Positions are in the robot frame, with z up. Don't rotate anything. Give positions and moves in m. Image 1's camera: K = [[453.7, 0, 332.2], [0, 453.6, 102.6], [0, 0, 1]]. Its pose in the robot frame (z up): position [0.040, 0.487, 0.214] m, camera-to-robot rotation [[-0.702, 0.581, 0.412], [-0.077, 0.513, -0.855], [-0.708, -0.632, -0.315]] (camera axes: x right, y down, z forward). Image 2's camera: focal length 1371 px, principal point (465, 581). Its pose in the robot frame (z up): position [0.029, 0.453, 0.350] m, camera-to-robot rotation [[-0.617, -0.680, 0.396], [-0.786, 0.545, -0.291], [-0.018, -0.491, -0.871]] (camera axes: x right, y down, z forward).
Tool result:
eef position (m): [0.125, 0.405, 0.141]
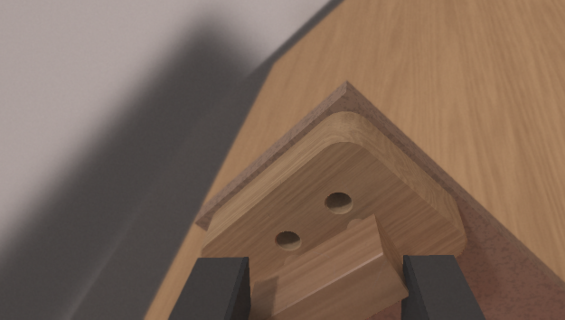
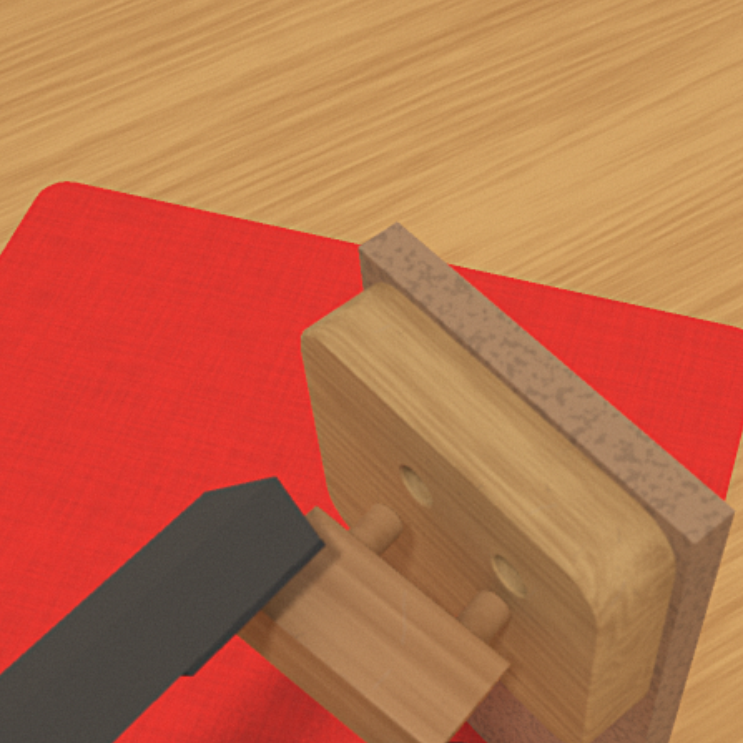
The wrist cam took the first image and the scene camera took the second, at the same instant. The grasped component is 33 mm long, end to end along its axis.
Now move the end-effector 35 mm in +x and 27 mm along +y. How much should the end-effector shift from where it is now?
[0.035, 0.027, 0.000]
